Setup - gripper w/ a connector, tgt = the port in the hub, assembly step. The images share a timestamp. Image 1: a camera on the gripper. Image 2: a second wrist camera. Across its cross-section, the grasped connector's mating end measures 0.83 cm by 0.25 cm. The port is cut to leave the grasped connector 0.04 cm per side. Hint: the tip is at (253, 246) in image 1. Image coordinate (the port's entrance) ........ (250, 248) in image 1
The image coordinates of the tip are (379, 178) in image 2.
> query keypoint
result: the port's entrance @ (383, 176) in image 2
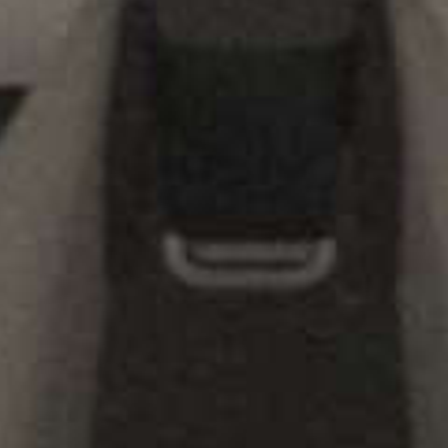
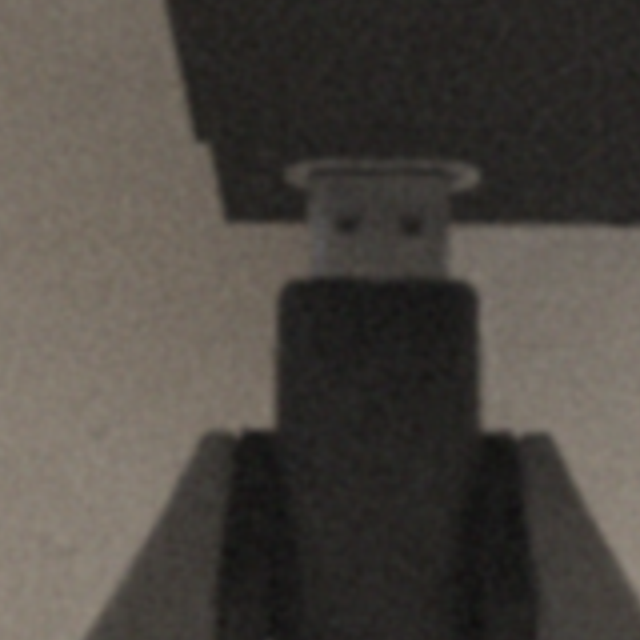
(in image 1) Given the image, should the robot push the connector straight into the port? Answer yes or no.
Yes. It's lined up and straight, so push it straight in.
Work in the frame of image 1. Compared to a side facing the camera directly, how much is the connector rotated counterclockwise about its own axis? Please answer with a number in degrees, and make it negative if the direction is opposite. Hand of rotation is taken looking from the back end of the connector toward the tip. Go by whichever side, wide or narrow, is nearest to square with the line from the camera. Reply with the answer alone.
0
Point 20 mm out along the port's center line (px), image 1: (251, 94)
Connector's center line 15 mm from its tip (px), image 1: (254, 133)
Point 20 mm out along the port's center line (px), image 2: (380, 514)
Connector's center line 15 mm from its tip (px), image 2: (377, 429)
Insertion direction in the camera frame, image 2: [0.00, -0.94, 0.34]
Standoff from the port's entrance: 0.2 mm
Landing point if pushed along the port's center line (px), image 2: (379, 176)
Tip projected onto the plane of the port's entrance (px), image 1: (253, 247)
